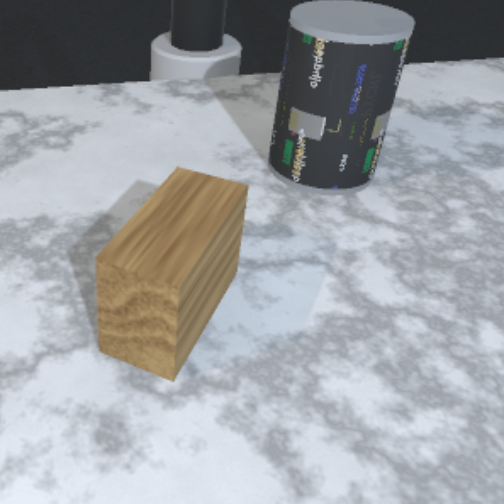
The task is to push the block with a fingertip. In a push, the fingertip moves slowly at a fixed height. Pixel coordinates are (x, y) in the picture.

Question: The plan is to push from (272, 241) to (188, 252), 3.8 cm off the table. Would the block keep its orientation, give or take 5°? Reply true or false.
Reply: false
